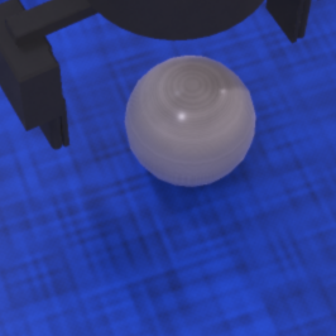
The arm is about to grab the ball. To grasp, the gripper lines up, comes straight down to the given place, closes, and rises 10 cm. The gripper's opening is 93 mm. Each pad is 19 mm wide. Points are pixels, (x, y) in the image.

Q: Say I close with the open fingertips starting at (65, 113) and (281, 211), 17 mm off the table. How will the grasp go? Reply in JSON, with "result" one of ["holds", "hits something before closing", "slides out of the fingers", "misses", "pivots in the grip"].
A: {"result": "holds"}
